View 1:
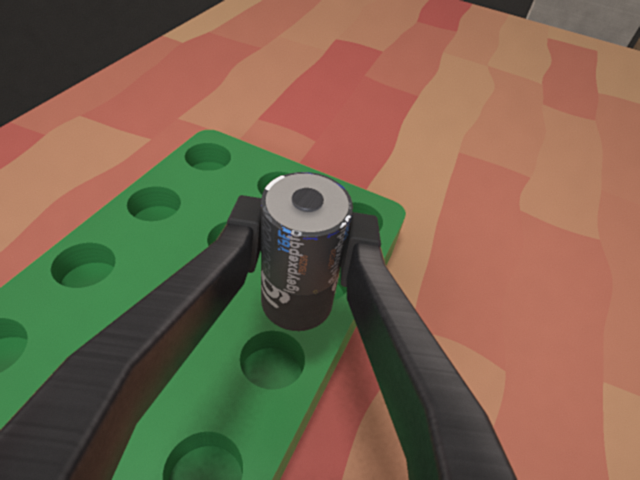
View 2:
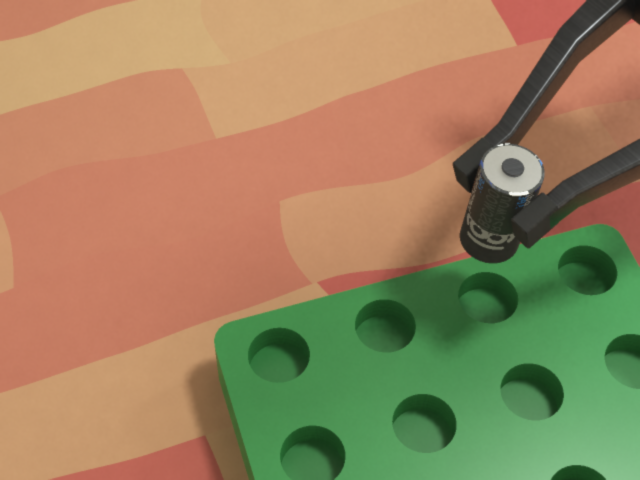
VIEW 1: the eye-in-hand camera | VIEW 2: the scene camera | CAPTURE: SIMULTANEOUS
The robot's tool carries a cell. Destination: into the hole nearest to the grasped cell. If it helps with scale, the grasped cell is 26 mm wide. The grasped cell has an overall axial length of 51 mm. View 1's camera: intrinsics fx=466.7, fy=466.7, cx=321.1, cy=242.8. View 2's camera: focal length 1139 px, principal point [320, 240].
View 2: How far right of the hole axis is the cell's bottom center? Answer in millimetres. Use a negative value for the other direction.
-6
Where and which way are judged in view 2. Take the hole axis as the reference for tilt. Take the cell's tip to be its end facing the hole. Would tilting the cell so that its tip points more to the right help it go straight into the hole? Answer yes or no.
yes
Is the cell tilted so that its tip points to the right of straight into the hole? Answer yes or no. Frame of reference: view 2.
no
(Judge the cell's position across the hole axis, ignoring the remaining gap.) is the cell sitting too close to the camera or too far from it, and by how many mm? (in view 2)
too far from the camera, 3 mm
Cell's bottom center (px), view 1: [297, 300]
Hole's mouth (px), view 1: [272, 358]
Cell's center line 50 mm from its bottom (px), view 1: [307, 201]
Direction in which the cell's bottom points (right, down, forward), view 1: [-0.10, 0.65, 0.75]
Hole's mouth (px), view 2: [488, 297]
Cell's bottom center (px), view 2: [489, 238]
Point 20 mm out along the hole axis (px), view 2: [494, 274]
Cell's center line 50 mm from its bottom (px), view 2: [512, 168]
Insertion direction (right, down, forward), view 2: [-0.01, 0.56, 0.83]
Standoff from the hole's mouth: 42 mm
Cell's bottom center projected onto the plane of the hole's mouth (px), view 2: [476, 289]
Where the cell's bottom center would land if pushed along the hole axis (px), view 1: [288, 358]
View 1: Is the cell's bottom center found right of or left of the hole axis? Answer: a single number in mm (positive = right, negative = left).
6
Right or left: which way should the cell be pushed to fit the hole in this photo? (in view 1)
It should be pushed to the left.
